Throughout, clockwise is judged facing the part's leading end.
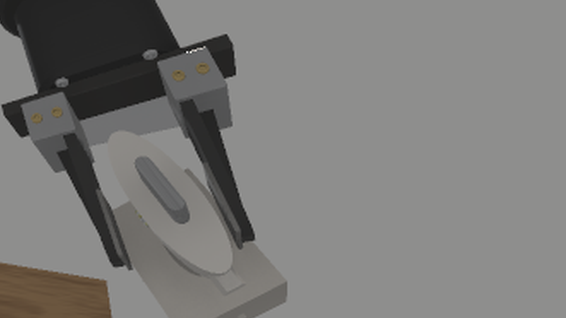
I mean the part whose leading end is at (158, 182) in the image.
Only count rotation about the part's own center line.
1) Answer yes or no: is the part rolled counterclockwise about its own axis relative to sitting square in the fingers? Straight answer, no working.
yes
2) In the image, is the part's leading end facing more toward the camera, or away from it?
toward
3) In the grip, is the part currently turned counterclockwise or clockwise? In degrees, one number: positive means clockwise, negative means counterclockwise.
-16.2
